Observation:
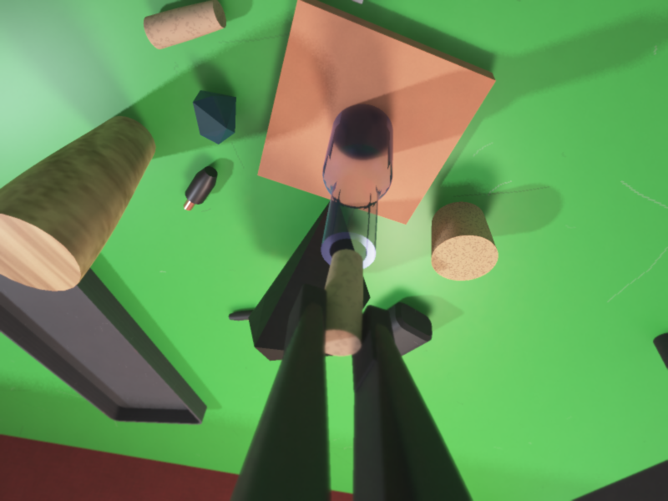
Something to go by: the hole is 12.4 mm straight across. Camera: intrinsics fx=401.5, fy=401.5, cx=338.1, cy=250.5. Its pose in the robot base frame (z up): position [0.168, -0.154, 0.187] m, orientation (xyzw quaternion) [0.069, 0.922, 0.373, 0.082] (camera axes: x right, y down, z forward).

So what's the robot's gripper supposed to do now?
It's lined up and straight, so slide it straight in.

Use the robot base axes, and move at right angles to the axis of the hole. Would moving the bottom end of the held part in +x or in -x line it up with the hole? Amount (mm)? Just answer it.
0 mm

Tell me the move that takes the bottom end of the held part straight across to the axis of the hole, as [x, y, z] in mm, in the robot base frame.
[0.1, 0.3, 0.0]

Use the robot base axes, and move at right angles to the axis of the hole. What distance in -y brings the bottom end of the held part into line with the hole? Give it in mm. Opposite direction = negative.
0

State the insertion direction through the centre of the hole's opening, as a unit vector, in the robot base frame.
[0.00, 0.00, -1.00]

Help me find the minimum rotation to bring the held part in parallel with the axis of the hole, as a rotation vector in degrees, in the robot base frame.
[0, 0, 0]
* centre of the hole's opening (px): x=348, y=252
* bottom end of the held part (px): x=347, y=260
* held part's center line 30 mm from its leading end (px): x=337, y=340
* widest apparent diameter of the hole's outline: 38 px
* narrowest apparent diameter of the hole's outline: 27 px
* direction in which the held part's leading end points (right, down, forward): [0.10, -0.70, 0.71]
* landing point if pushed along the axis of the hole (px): x=348, y=251
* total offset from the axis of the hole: 0 mm
